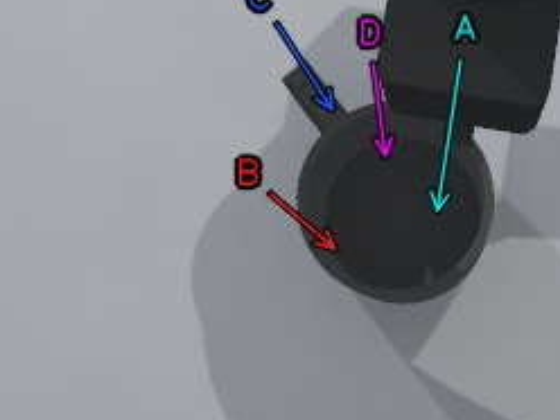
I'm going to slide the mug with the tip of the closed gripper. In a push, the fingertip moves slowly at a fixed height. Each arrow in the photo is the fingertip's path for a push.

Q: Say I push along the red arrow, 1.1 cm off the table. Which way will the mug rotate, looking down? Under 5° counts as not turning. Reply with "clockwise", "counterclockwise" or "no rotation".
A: counterclockwise
